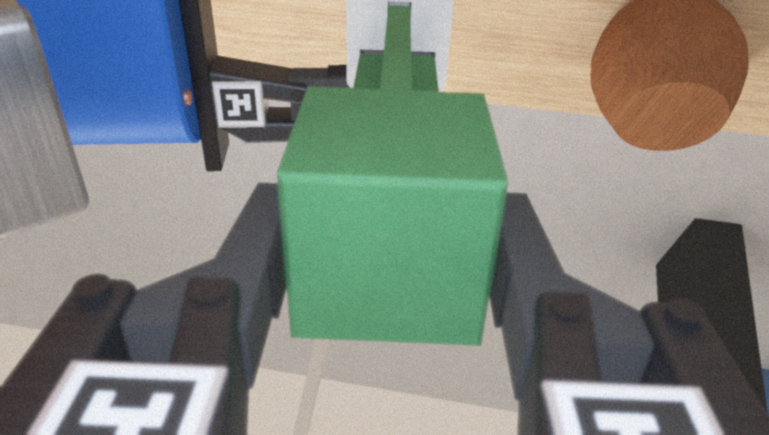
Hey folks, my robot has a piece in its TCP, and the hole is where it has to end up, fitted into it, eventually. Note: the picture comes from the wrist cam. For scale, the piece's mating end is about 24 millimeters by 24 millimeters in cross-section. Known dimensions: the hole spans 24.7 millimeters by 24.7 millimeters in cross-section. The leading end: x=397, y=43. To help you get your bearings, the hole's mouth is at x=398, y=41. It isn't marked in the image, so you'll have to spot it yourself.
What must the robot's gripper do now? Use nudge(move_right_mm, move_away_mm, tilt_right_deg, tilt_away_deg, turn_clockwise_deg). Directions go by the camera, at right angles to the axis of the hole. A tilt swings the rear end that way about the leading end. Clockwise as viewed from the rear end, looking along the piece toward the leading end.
nudge(0.1, 0.0, 0, 0, 0)
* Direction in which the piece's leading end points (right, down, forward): [0.03, -0.56, 0.83]
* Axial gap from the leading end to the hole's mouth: 2.3 mm
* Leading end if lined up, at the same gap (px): x=398, y=43
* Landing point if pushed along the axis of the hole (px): x=397, y=41
